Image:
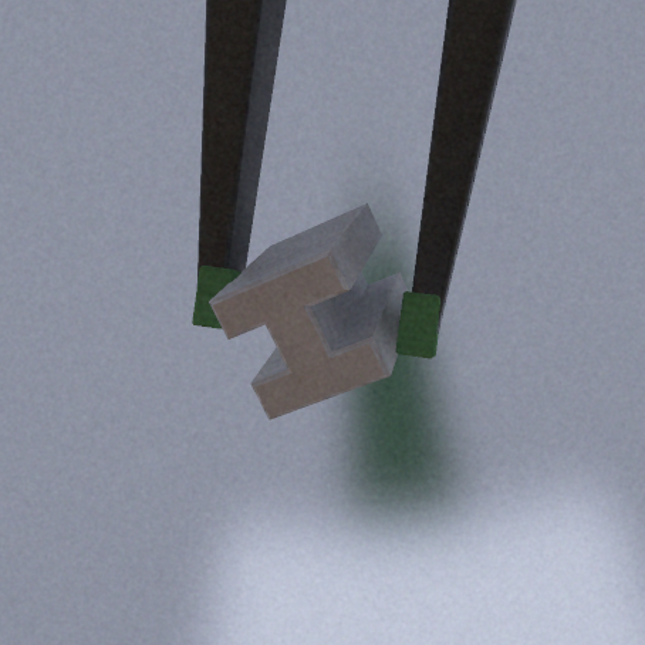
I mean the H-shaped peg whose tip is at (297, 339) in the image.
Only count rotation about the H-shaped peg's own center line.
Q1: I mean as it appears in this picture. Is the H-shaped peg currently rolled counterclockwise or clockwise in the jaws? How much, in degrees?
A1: Counterclockwise, 29.9°
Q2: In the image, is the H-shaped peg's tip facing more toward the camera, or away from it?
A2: Toward
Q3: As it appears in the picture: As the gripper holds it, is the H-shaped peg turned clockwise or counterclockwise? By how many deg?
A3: Counterclockwise, 29.9°
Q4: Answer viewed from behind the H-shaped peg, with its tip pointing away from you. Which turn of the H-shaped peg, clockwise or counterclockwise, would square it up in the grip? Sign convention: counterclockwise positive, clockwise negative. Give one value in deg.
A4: 29.9
